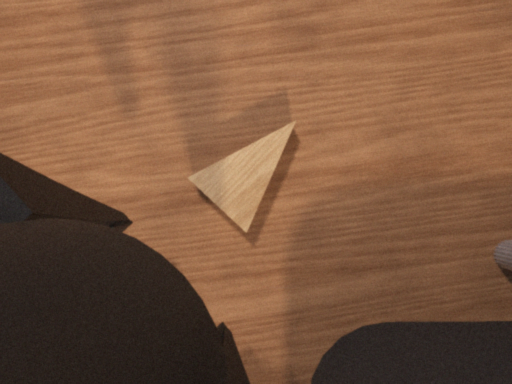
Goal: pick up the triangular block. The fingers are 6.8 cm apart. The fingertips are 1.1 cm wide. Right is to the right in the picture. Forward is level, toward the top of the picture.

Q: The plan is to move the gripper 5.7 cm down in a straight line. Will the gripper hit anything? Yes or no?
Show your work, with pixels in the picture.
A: Path of the gripper's tip: [170, 278] to [194, 255]
Height above the table: 4.9 cm to -0.8 cm
After 5.0 cm, a finger hits the table at [151, 224].
Answer: Yes
